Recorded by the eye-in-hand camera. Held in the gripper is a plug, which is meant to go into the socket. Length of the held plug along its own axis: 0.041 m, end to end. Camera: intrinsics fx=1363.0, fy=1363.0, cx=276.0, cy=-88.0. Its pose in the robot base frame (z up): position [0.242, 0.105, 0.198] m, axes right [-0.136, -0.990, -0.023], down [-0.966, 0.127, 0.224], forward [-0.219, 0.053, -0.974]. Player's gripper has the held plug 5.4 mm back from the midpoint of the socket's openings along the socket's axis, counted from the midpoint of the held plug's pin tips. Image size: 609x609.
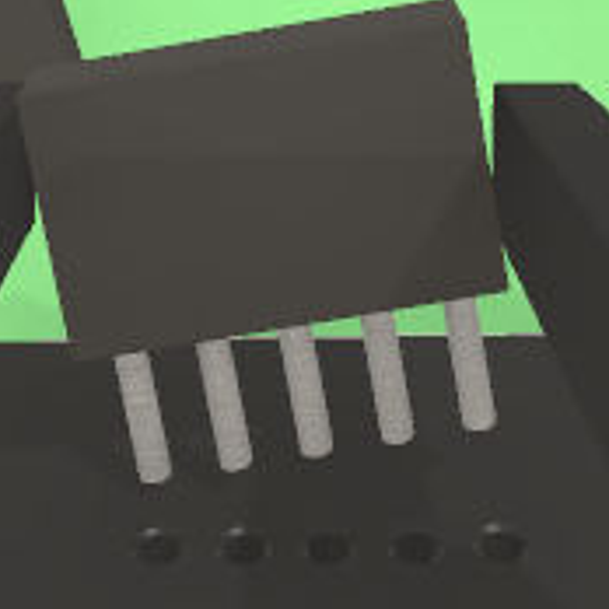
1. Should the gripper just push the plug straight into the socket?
No. Tilt the plug's tail end 8.6 deg right and 3.1 deg to the near side, pivoting on its leading end. Shift the plug 1.0 mm right and 7.0 mm to the near side. Then push it straight in.

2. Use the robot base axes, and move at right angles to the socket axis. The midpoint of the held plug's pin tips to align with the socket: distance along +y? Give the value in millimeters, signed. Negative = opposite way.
-1.0

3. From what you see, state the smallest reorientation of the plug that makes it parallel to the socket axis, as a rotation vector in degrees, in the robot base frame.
[0, -3, -9]

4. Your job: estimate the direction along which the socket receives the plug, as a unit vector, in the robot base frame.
[-0.99, 0.11, 0.00]

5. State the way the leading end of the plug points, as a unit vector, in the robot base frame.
[-1.00, -0.04, 0.05]
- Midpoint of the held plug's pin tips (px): [317, 448]
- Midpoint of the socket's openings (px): [329, 544]
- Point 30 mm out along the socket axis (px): [322, 249]
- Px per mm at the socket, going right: 10.7
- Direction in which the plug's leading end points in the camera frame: [0.18, 0.97, 0.16]
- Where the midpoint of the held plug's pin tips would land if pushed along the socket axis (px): [318, 496]
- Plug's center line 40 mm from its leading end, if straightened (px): [307, 58]
